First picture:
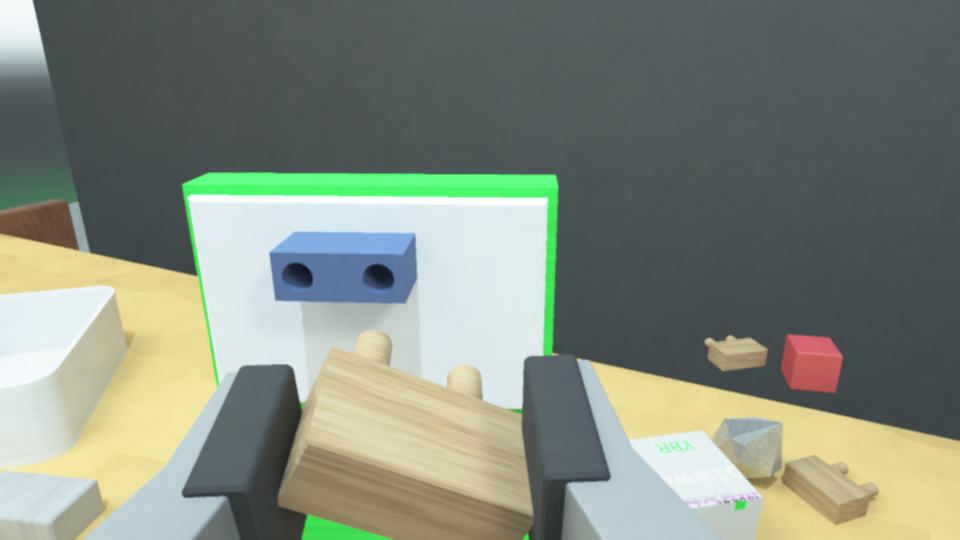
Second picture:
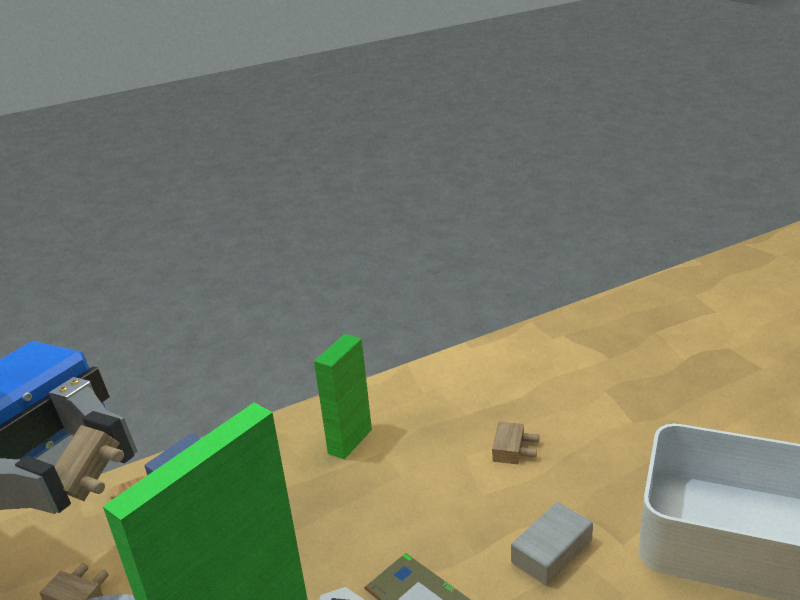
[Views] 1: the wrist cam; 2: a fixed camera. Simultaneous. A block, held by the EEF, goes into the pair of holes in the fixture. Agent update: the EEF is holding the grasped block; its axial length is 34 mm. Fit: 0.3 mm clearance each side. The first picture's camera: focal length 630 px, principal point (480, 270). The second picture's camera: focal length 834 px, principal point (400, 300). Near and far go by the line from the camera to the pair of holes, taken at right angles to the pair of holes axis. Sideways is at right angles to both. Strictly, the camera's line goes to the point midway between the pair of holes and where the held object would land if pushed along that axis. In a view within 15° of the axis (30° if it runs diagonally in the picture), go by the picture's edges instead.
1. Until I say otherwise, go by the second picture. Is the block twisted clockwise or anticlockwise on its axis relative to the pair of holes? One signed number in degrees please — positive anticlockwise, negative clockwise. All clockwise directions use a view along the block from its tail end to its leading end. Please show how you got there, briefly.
Across its leading end, its midline runs from (97, 493) to (122, 451)
Matched to the pair of holes, that would run from (90, 486) to (128, 458)
So it's rolled about 28° clockwise
Answer: -28
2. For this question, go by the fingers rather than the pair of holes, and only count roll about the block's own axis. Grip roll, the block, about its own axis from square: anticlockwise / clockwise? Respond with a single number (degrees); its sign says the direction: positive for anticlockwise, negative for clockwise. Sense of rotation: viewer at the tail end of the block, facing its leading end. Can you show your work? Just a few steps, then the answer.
Across its leading end, its midline runs from (97, 493) to (122, 451)
Square in the fingers, that would run from (90, 486) to (128, 458)
So it's rolled about 28° clockwise
Answer: -28
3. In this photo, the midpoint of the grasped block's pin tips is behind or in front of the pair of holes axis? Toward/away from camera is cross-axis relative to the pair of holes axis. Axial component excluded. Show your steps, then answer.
The second picture: leading end at (110, 472), pair of holes at (170, 457)
The first picture: leading end at (420, 359), pair of holes at (337, 278)
Let g be the gap along the axis, d the offset away from the second picture's camera, and s the offset downward in the second picture
s ≈ 21.9 mm
In the second picture it looks 20.8 mm out along the axis: 0.72 g - 0.69 d + 0.02 s = 20.8
In the first picture it looks 2.7 mm out along the axis: 0.45 g + 0.88 d - 0.18 s = 2.7
Solving: g = 23.8 mm, d = -4.6 mm
Answer: in front
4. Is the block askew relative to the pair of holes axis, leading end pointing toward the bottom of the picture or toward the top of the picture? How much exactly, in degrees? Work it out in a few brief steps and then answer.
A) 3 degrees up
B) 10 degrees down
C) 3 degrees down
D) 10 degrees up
Leading end at (110, 472)
30 mm back along its center line: (74, 459)
If it were straight, that would be at (77, 449)
The difference has a component of 10.4 px toward the bottom of the picture
At about 2.04 px/mm, that's 10.4 / 2.04 = 5.1 mm
Its tail end leans asin(5.1 / 30) = 10° that way, so its leading end points toward the top of the picture
Answer: D
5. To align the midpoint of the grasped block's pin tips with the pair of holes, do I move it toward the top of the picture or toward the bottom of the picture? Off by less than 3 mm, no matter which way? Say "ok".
up
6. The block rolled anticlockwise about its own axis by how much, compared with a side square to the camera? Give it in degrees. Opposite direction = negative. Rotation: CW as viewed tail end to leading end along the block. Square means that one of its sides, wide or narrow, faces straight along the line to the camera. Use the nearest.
+10
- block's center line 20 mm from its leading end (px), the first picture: (414, 439)
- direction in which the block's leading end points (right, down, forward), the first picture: [-0.04, -0.48, 0.87]
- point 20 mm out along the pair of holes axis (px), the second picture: (146, 442)
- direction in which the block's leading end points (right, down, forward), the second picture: [0.81, 0.09, -0.57]
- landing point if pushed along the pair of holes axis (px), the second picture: (137, 491)
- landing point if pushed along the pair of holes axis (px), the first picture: (437, 307)
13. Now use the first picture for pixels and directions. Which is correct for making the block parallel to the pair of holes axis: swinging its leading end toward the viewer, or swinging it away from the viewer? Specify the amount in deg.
5 degrees away
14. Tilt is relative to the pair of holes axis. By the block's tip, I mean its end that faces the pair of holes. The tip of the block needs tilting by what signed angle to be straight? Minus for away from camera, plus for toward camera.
-5°
